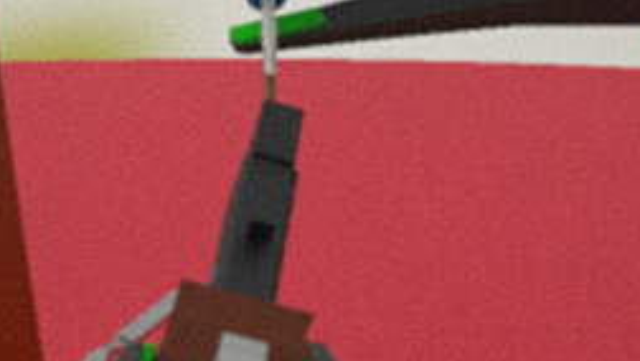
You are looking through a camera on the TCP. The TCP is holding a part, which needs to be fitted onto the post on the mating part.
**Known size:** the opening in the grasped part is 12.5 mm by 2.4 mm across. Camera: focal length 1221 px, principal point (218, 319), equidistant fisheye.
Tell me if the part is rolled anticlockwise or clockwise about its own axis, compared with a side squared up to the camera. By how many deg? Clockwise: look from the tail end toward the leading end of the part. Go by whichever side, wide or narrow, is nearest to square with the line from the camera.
5.7 degrees clockwise
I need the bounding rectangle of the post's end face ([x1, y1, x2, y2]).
[267, 73, 273, 126]
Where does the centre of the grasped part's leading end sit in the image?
(271, 141)
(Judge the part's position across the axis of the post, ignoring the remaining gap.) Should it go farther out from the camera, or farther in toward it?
Farther out from the camera, 1.9 mm.
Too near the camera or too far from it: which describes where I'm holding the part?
Too near the camera.
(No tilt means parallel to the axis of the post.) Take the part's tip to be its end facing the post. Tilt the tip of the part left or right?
Left
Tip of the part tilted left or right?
Right
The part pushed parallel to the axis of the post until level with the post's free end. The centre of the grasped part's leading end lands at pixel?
(270, 91)
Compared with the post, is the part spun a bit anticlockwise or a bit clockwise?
clockwise
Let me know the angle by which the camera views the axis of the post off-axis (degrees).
40.9
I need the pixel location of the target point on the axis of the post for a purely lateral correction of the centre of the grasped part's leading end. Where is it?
(271, 150)
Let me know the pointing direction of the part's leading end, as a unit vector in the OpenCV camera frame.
[0.17, -0.78, 0.61]
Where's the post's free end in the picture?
(270, 100)
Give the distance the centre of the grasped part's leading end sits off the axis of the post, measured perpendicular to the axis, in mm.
1.9
